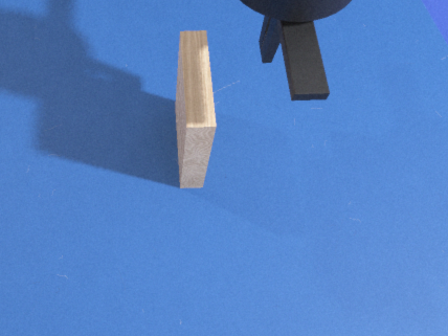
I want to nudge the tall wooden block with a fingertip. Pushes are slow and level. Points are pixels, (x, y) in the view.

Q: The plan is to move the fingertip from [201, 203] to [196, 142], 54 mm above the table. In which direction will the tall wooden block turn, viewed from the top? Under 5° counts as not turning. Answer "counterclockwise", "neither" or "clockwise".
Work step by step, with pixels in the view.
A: In the view, it goes mostly up.
The center of mass is at [192, 115]. Projected to the push's height, it's at [193, 105].
The push's line passes through the center of mass.
Pushing up, through the center of mass, slides it with almost no turn.
Answer: neither
